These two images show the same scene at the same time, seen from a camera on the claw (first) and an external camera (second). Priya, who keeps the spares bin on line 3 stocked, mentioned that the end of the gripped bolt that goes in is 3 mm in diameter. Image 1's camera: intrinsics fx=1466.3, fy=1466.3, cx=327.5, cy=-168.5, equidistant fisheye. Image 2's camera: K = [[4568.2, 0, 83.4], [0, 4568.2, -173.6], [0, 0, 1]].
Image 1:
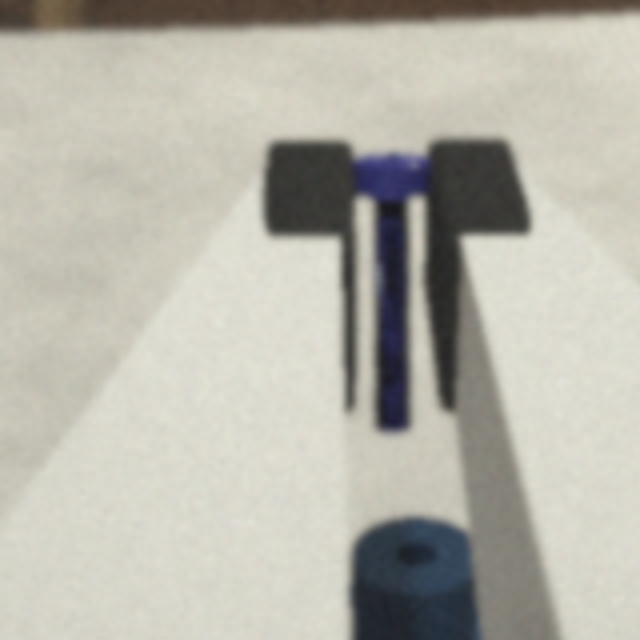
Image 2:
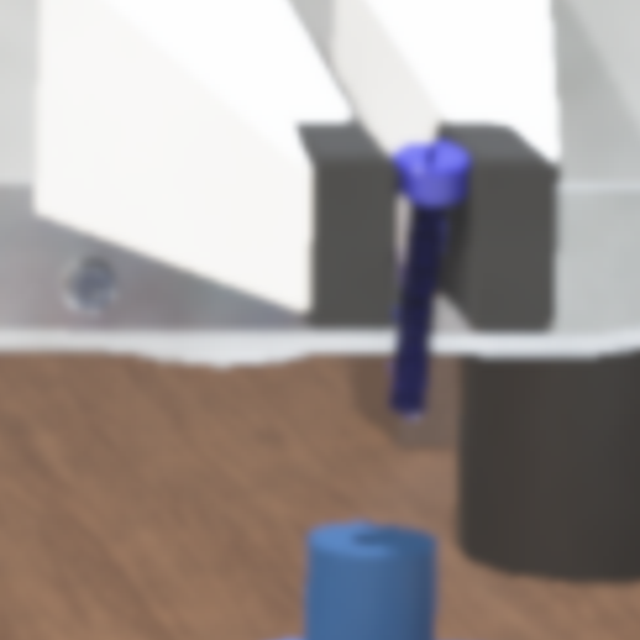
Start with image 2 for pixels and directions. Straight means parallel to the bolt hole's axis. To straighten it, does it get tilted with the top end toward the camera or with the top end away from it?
Top away
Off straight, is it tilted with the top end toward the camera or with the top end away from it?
Top toward
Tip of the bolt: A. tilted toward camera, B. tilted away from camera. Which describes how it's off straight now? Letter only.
B
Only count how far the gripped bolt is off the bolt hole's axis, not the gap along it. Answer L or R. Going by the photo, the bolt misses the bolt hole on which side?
R
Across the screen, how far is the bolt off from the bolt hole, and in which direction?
2.2 mm to the right
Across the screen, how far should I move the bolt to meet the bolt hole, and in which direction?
2.2 mm to the left
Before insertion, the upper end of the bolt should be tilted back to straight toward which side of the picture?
Left
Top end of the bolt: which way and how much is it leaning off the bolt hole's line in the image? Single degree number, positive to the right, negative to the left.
3°
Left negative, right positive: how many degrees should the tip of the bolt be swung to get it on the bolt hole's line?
3°
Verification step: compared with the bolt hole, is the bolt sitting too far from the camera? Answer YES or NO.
NO
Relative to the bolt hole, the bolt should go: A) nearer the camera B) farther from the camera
B
